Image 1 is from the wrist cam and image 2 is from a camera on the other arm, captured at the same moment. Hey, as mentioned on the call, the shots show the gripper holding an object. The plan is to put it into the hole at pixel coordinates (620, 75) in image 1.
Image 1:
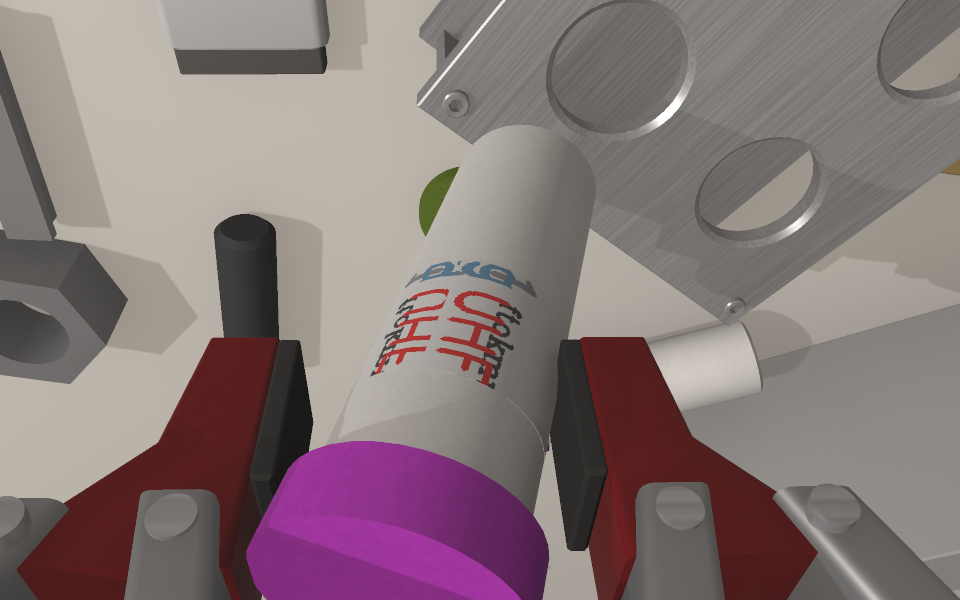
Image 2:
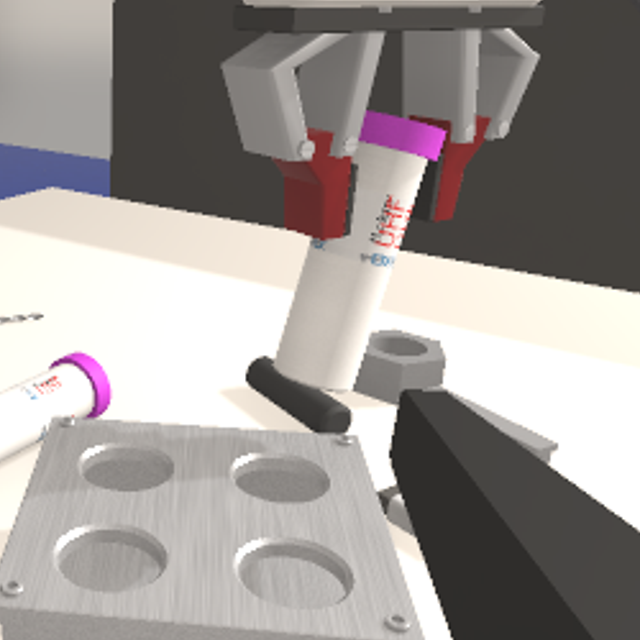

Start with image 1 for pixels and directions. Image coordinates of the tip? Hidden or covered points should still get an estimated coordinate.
(527, 185)
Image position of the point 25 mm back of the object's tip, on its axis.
(499, 270)
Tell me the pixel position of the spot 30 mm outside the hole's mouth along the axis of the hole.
(656, 153)
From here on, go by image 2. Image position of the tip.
(311, 378)
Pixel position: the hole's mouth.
(279, 476)
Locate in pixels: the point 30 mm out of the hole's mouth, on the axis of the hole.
(288, 383)
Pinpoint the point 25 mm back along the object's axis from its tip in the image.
(336, 300)
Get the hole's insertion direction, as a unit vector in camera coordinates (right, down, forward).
[-0.01, 0.93, 0.36]
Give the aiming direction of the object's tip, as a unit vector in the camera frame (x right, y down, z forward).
[-0.24, 0.95, 0.22]
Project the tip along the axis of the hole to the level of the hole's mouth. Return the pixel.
(304, 445)
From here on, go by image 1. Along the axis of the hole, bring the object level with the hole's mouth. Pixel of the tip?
(516, 123)
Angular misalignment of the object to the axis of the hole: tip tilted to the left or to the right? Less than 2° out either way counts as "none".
right
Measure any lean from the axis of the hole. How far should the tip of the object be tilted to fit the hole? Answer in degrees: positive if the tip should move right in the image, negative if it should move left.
-14.4°
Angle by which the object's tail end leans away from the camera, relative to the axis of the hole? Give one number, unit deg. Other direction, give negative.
-6.0
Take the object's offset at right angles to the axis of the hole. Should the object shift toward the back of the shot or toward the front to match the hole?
Toward the front
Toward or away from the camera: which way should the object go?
Toward the camera
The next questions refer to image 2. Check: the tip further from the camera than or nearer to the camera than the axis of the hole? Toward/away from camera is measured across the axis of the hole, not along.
further
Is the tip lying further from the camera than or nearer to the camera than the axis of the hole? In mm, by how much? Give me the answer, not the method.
21 mm further
